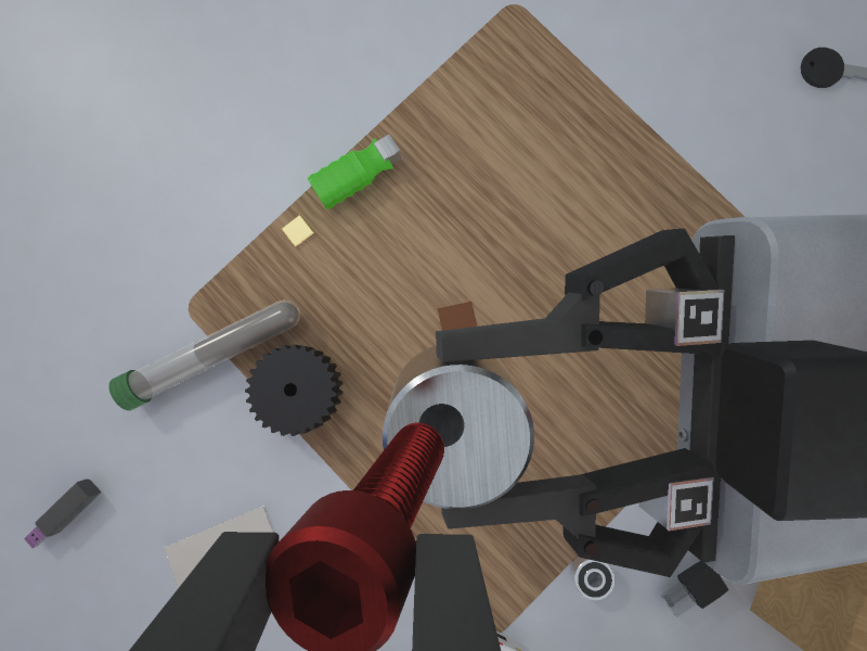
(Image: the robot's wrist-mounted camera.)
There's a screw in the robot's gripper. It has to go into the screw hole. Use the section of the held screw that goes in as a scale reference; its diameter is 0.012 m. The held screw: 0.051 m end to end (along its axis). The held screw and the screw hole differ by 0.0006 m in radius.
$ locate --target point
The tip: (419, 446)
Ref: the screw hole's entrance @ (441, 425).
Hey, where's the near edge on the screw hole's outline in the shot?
(441, 403)
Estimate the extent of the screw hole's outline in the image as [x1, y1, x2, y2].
[418, 403, 464, 447]
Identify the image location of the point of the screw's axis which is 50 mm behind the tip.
(328, 595)
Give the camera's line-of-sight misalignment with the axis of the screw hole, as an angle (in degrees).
20.4°
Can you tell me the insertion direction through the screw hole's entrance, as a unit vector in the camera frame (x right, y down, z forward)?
[0.00, -0.16, 0.99]
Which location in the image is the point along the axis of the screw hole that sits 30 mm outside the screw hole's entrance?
(444, 472)
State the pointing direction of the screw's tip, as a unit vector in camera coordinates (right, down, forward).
[0.21, -0.15, 0.97]
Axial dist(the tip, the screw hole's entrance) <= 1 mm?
no
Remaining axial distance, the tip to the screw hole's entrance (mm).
30.2 mm
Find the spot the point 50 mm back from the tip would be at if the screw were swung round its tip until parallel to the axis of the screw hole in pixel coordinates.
(409, 605)
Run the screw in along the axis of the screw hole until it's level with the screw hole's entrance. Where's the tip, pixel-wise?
(422, 404)
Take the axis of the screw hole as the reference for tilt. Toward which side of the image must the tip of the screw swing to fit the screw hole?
Left
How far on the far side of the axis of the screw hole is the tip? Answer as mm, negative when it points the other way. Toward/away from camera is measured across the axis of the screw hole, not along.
-6.3
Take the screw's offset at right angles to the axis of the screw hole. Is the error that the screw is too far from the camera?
No
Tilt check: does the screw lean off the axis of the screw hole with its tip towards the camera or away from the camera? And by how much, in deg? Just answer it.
away, 0.6°
